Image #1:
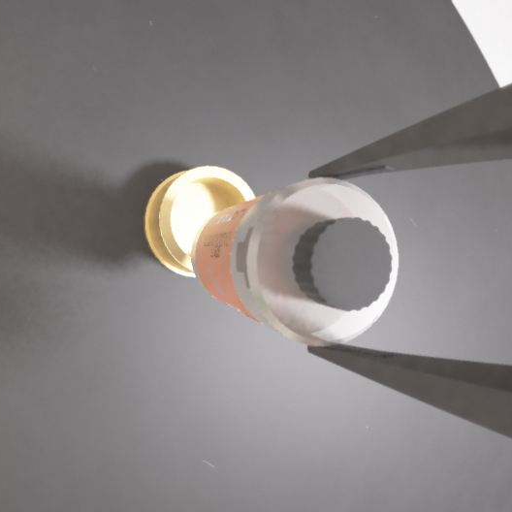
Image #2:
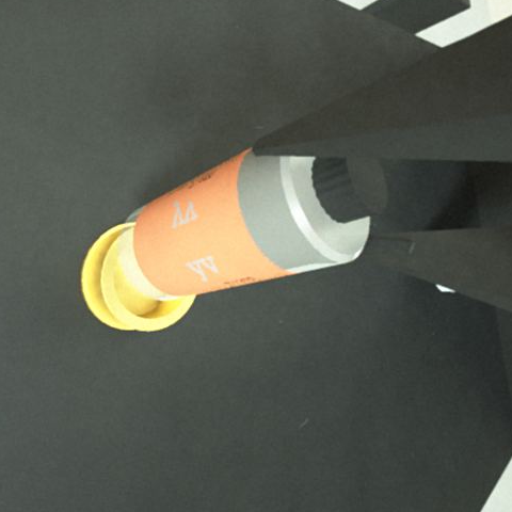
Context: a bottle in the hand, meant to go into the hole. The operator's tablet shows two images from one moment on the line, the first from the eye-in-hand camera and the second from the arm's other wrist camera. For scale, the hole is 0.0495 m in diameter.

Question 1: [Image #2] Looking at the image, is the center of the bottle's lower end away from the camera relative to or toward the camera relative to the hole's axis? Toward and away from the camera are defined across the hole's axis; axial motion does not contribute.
toward
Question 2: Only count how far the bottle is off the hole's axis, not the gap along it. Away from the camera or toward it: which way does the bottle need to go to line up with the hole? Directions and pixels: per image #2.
away
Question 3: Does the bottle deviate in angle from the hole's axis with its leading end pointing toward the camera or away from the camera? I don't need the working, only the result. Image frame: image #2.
toward
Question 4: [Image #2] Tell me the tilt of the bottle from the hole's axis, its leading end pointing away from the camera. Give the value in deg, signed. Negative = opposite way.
-5.0
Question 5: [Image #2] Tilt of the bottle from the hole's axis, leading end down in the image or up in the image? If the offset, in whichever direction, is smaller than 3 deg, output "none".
down
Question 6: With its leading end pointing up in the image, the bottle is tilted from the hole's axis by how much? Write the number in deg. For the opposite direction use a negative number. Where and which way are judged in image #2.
-9.7
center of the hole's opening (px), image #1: (212, 219)
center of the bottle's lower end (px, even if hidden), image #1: (238, 255)
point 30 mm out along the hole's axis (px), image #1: (235, 215)
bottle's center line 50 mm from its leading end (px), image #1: (271, 258)
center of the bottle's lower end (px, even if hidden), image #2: (161, 251)
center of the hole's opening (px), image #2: (155, 275)
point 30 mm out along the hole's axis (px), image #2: (181, 275)
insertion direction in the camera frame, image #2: [-0.64, 0.13, 0.75]
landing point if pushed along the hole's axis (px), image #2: (129, 253)
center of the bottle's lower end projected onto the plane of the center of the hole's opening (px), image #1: (209, 255)
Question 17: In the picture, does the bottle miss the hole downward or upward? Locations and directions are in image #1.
It misses downward in the picture.
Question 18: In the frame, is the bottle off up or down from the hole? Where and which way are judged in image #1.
down
